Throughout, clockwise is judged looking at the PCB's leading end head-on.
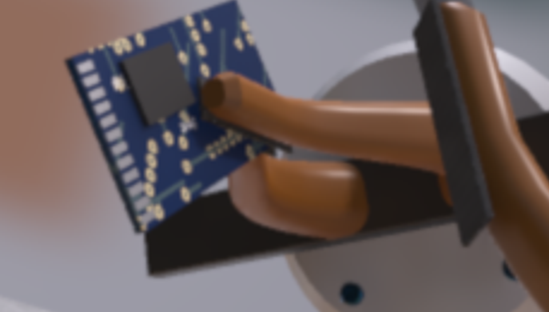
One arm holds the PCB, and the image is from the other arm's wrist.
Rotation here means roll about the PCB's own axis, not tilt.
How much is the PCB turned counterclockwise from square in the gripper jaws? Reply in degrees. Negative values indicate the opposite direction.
3

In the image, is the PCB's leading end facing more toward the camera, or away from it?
Toward
